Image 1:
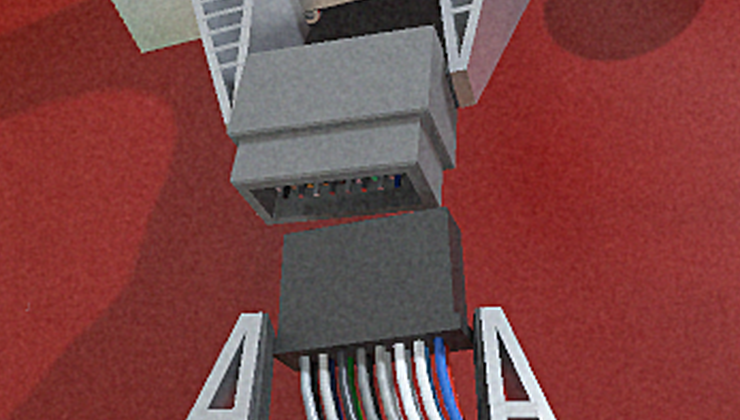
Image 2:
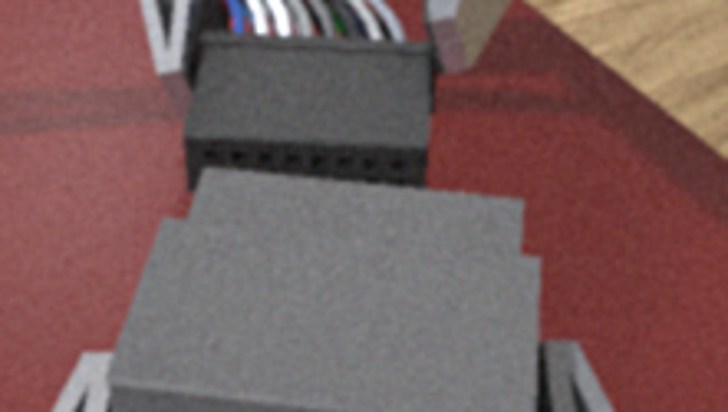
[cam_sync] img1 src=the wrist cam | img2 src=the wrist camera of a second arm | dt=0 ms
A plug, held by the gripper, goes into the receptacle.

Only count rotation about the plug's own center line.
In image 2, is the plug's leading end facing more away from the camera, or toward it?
Toward
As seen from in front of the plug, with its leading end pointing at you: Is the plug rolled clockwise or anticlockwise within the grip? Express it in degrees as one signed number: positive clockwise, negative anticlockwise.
+16.8
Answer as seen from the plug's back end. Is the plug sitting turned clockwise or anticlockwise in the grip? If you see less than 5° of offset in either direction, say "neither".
Anticlockwise
